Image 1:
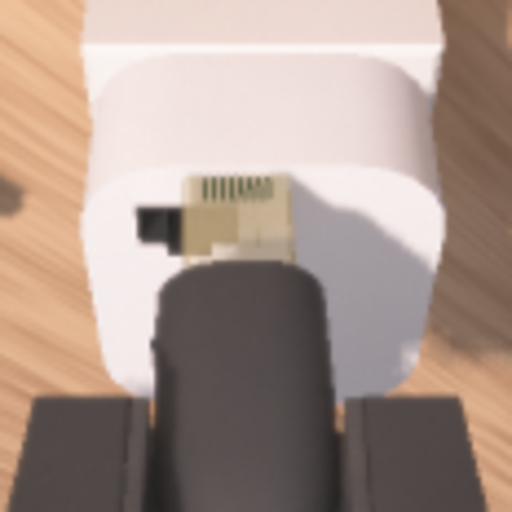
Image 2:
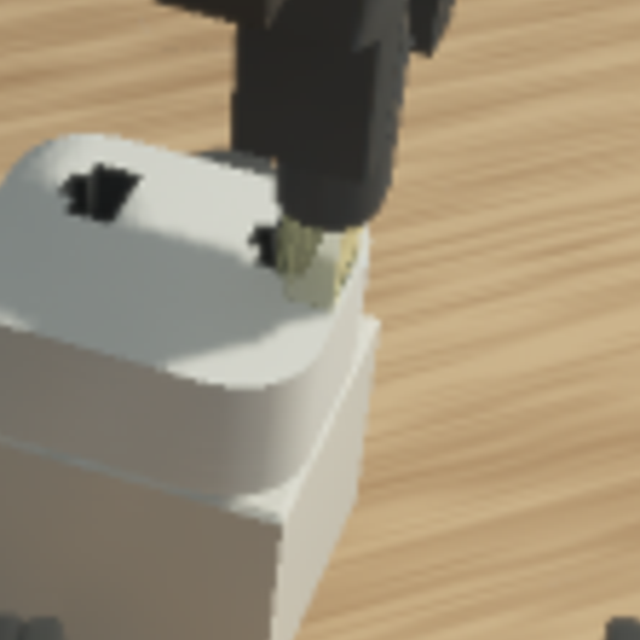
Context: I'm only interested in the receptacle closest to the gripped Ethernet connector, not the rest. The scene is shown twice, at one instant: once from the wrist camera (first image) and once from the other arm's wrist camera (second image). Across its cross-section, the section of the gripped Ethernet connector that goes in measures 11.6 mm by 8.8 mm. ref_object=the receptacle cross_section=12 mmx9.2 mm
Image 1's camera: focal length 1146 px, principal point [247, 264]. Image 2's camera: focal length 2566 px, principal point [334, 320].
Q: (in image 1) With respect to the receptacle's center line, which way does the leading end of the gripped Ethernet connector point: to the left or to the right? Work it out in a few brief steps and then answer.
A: Leading end at [236, 194]
30 mm back along its center line: [245, 421]
If it were straight, that would be at [234, 423]
The difference has a component of 10.6 px to the right
At about 10.31 px/mm, that's 10.6 / 10.31 = 1.0 mm
Its rear end leans asin(1.0 / 30) = 2° that way, so its leading end points to the left
Answer: Left

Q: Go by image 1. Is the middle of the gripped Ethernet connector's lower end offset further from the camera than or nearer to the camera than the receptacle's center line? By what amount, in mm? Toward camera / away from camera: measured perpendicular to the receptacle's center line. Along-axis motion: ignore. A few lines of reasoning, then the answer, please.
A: Image 1: leading end at [236, 194], receptacle at [187, 225]
Image 2: leading end at [321, 279], receptacle at [291, 244]
Let g be the gap along the axis, d the offset away from image 1's camera, and s the offset to the right in image 1
s ≈ 5.6 mm
In image 1 it looks -3.8 mm out along the axis: 0.76 g + 0.65 d - 0.02 s = -3.8
In image 2 it looks 4.3 mm across the axis (right is positive): -0.96 d - 0.29 s = 4.3
Solving: g = 0.4 mm, d = -6.2 mm
Answer: Nearer, 6.2 mm

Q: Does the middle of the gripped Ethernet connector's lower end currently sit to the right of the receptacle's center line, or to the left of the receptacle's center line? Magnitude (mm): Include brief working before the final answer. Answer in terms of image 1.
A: Leading end at [236, 194], receptacle at [187, 225]
Gap along the axis ≈ 0.4 mm
Pushed straight in, it lands at [236, 191]
Its miss has a component of 48.1 px to the right
Scale that way ≈ 8.65 px/mm
Offset = 48.1 / 8.65 = 5.6 mm
Answer: Right, 5.6 mm
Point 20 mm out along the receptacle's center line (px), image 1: [181, 368]
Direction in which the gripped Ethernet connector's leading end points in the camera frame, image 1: [-0.03, -0.77, 0.63]
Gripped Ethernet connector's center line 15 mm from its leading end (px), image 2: [332, 190]
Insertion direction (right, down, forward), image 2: [-0.09, 0.76, 0.64]
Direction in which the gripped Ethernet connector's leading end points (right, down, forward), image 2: [-0.10, 0.74, 0.67]
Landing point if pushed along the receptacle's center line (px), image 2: [320, 281]
